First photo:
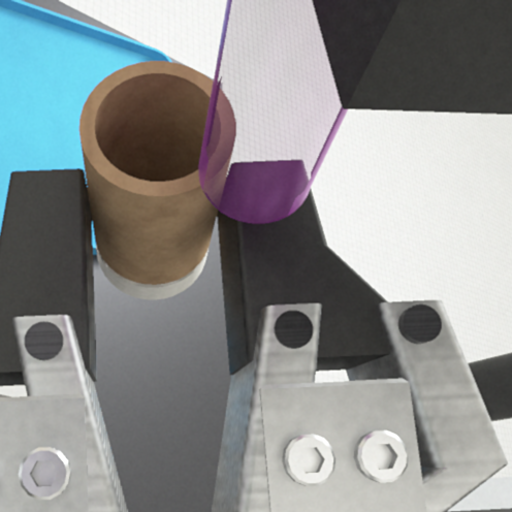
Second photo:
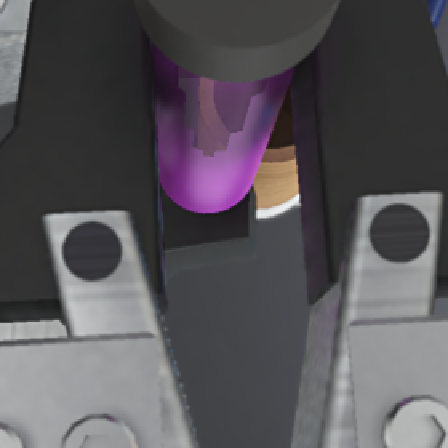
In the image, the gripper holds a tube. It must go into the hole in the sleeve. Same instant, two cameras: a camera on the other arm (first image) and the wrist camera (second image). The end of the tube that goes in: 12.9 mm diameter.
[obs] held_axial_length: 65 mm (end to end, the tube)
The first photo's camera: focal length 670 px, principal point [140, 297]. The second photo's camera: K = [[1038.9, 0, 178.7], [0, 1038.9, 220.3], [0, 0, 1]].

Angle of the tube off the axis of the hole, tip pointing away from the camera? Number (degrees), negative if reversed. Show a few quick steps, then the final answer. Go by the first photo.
If it were straight, the tube would be seen about 31° from end-on
It's seen about 32° from end-on
Its back end leans 32 - 31 = 1° away from the camera, so its tip points toward the camera
Answer: -1
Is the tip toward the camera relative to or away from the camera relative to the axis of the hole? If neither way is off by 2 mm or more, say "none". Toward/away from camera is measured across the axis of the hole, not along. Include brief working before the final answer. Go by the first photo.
The first photo: tip at [253, 178], hole at [157, 125]
The second photo: tip at [206, 166], hole at [271, 92]
Let g be the gap along the axis, d the offset away from the first photo's camera, and s the offset to the right in the first photo
s ≈ 12.2 mm
In the first photo it looks -5.4 mm out along the axis: 0.56 g + 0.82 d - 0.11 s = -5.4
In the second photo it looks -6.1 mm across the axis (right is positive): 1.0 d - 0.03 s = -6.1
Solving: g = 1.1 mm, d = -5.7 mm
Answer: toward
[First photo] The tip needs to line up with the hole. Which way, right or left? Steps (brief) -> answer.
Tip at [253, 178], hole at [157, 125]
Gap along the axis ≈ 1.3 mm
Pushed straight in, it lands at [251, 183]
Its miss has a component of 102.1 px right
Scale that way ≈ 8.37 px/mm
Offset = 102.1 / 8.37 = 12.2 mm
Answer: left
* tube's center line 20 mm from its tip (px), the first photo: [290, 59]
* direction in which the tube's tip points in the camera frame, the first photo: [-0.01, 0.36, 0.93]
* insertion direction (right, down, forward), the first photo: [0.00, 0.33, 0.94]
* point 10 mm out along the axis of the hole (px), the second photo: [277, 67]
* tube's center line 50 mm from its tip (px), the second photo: [229, 21]
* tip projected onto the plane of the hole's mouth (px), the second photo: [205, 168]
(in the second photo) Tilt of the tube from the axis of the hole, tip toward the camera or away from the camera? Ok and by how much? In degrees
0°
